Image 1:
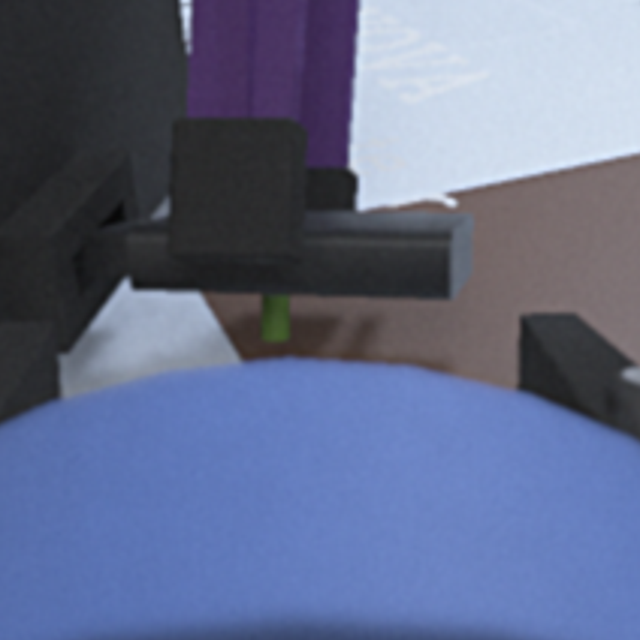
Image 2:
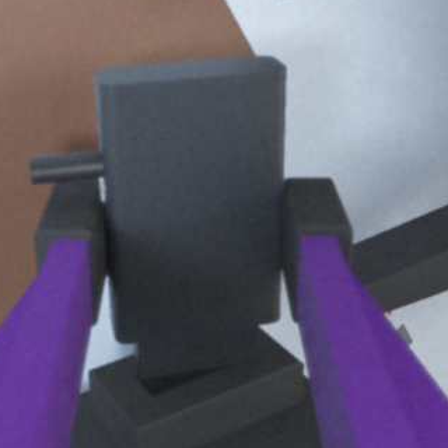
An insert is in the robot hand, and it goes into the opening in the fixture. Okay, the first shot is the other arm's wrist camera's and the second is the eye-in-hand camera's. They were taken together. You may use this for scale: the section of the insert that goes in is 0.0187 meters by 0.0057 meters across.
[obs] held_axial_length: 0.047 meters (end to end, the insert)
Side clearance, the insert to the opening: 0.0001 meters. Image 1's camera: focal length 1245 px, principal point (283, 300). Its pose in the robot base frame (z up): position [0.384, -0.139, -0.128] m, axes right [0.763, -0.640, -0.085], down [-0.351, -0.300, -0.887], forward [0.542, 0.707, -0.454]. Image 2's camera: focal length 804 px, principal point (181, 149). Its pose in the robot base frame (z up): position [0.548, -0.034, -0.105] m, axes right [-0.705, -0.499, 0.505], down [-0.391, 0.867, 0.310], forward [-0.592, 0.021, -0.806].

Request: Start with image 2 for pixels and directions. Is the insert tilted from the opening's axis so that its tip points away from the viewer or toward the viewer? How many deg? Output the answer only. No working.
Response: 0 deg

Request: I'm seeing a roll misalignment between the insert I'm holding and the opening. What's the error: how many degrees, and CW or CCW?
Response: 18° CW

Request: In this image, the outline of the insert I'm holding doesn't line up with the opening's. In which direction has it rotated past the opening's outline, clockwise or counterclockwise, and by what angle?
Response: Clockwise, 18°.

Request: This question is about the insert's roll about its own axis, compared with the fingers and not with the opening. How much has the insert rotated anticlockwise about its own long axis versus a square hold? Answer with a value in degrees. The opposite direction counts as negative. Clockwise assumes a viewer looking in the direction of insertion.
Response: 13
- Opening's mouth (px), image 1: (102, 246)
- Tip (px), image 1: (109, 246)
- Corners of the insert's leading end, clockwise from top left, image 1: (82, 233), (133, 220), (134, 258), (84, 276)
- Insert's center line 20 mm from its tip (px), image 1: (254, 249)
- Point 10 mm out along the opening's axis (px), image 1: (173, 248)
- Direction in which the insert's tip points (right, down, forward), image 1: [-0.97, -0.03, 0.24]
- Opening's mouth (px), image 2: (196, 365)
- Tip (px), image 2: (196, 359)
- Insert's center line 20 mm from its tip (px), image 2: (193, 245)
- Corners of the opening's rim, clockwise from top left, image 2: (133, 375), (236, 336), (256, 355), (151, 396)
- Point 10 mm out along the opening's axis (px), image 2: (195, 310)
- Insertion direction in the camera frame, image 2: [0.02, 0.93, 0.37]
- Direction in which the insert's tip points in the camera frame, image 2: [0.02, 0.93, 0.37]
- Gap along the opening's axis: 1.1 mm
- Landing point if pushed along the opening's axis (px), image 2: (196, 365)
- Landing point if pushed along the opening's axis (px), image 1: (102, 246)
